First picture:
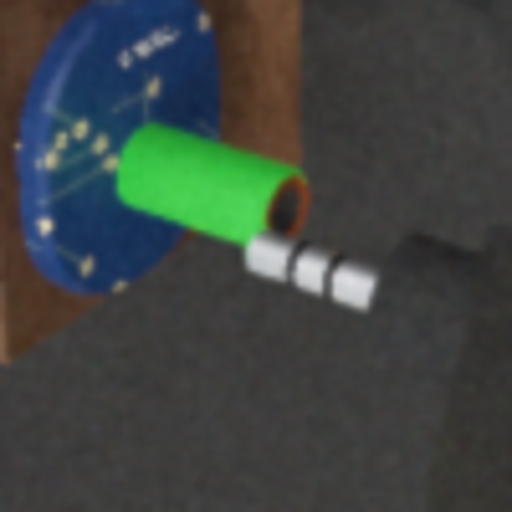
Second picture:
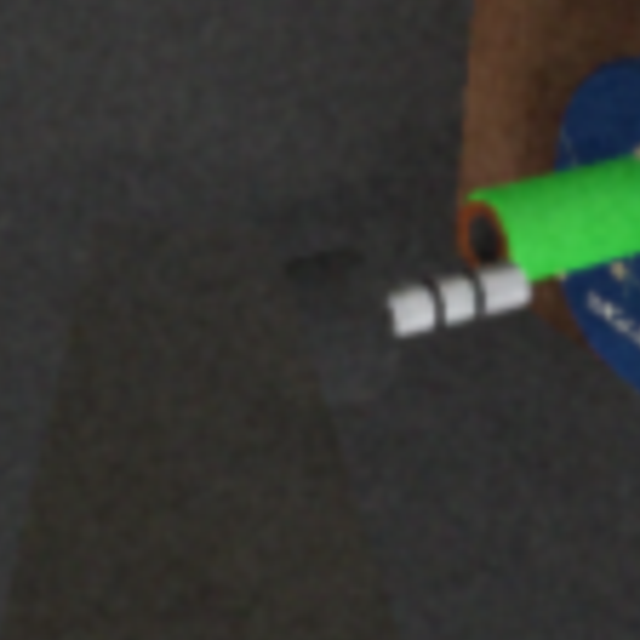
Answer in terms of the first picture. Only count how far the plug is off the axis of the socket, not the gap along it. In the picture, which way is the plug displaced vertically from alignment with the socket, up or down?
Down
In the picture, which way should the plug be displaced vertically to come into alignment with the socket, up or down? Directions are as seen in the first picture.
Up
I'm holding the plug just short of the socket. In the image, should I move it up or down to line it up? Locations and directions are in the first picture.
up
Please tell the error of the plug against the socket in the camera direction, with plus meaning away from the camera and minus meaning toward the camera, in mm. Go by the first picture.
-5.0 mm
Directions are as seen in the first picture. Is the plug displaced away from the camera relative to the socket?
No
